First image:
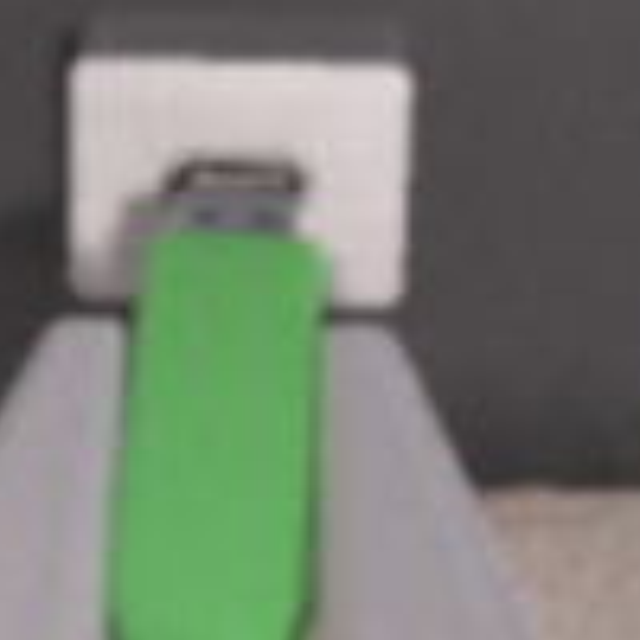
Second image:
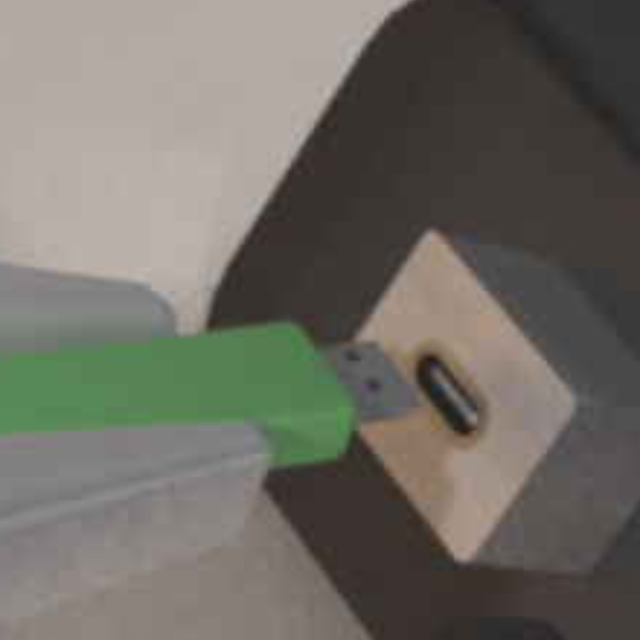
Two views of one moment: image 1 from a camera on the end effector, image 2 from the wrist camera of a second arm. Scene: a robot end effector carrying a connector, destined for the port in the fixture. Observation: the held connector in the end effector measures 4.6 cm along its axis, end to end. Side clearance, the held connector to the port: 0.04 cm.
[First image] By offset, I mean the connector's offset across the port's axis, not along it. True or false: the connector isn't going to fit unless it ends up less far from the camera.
False

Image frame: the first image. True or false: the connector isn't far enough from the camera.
True

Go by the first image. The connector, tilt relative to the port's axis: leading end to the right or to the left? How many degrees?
Right, 1°

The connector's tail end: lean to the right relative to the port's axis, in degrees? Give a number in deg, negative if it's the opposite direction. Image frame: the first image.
-1

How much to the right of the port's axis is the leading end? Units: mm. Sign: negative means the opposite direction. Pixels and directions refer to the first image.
0.0

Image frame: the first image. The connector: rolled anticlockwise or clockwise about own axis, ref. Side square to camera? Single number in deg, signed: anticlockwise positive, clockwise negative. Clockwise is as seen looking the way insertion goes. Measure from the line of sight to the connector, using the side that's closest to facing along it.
+2

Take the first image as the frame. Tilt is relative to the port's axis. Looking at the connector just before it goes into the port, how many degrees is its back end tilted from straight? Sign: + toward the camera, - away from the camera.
-19°

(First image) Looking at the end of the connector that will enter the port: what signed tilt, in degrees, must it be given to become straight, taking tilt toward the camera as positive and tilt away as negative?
-19°
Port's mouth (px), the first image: (238, 183)
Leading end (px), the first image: (237, 202)
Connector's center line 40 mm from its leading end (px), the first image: (206, 624)
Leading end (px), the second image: (394, 377)
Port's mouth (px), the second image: (447, 394)
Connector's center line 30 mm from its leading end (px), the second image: (51, 425)
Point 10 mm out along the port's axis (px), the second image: (358, 379)
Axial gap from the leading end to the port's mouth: 6.5 mm
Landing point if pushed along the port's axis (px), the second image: (451, 387)
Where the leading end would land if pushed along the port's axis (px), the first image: (238, 174)
